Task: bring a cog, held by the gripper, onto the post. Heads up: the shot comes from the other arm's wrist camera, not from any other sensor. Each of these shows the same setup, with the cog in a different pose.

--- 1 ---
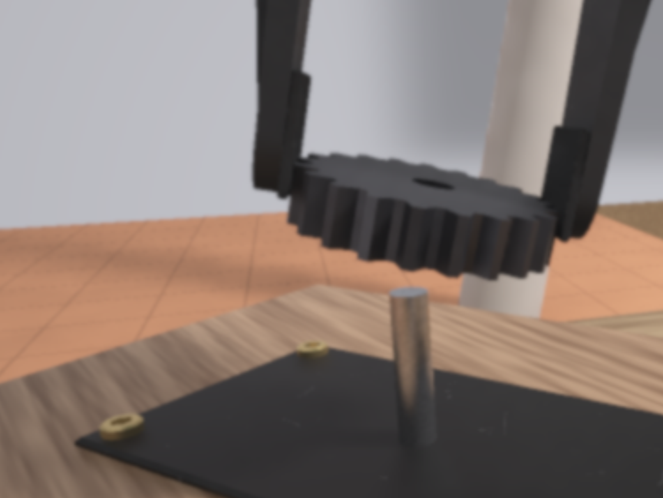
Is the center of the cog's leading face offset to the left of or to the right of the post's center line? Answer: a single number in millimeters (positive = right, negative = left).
3.0

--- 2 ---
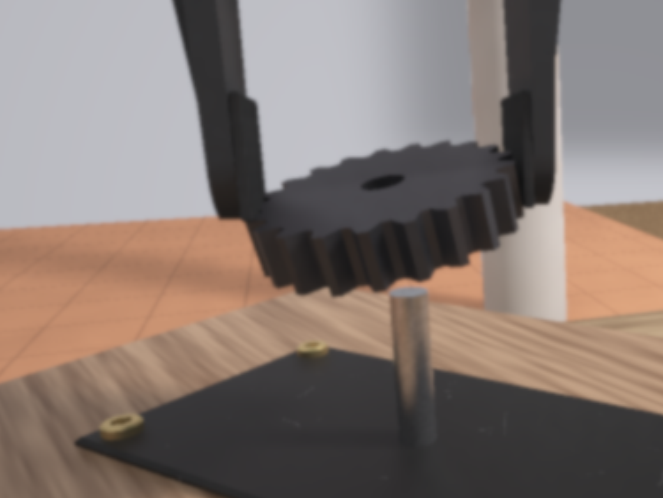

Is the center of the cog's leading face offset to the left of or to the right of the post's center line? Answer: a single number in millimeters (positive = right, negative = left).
-1.2

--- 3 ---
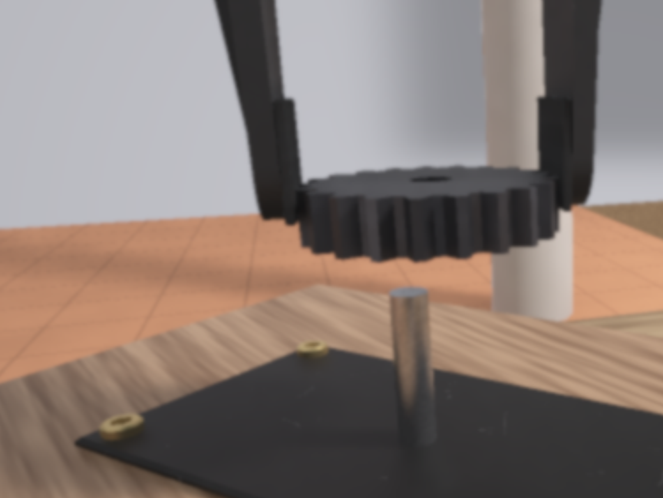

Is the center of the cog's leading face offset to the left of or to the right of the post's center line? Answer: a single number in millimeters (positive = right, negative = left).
4.8

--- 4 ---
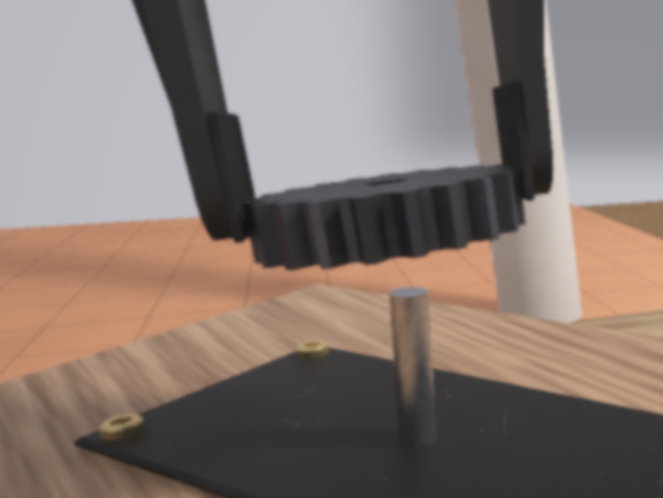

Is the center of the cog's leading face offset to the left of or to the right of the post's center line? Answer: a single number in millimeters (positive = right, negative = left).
-1.6

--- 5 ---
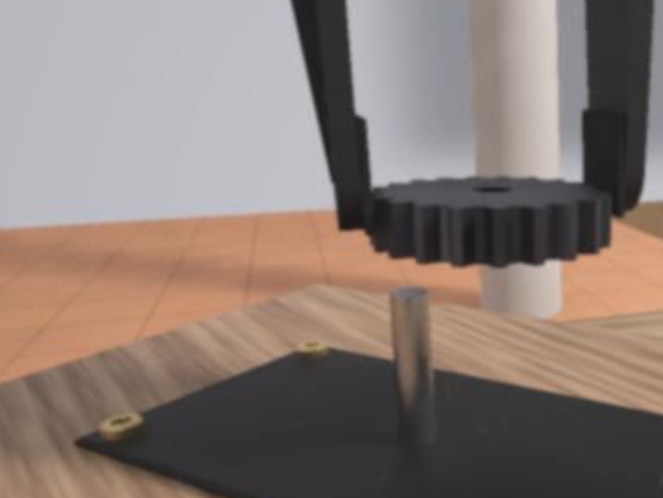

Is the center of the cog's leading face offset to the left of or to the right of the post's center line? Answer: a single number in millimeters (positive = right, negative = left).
15.0

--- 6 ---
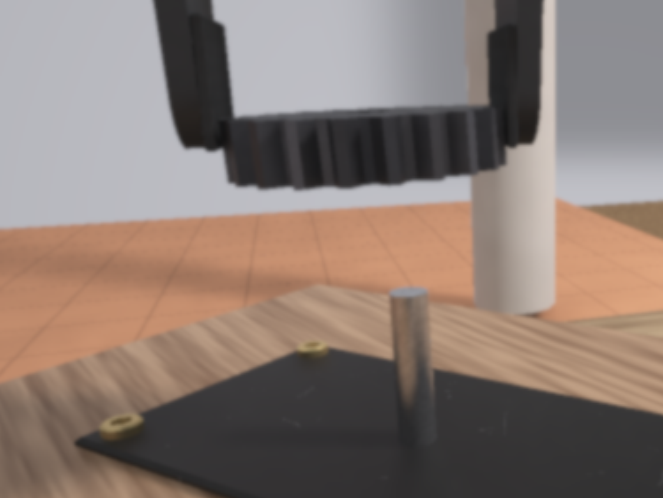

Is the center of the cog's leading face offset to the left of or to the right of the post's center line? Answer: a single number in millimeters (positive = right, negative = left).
-4.3

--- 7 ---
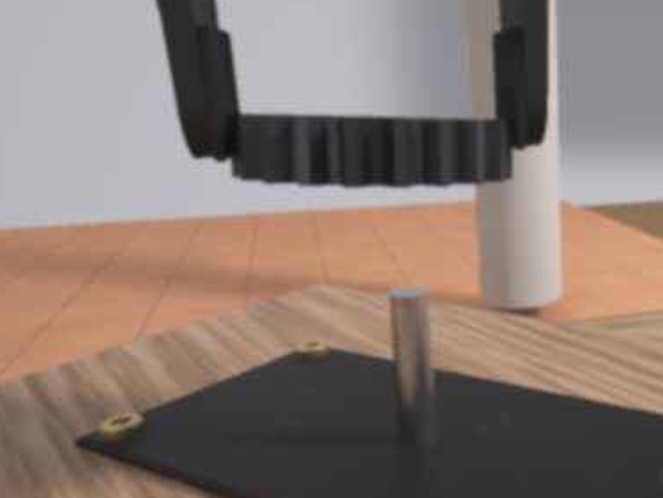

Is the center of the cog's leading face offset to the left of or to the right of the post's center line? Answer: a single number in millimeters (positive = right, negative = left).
-3.5

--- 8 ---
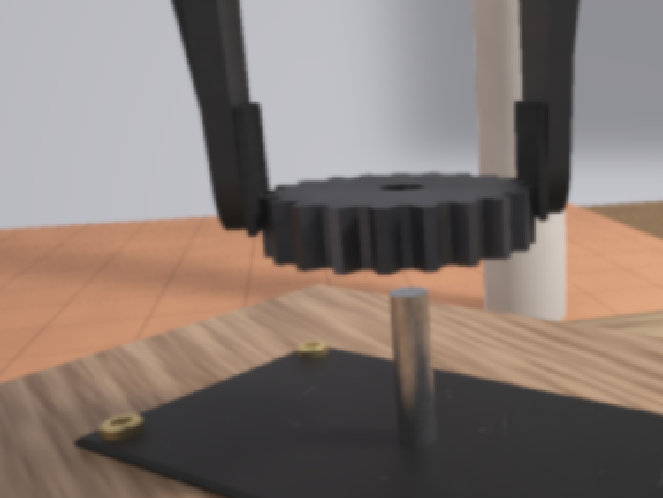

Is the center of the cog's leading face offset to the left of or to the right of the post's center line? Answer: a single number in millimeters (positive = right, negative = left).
0.0
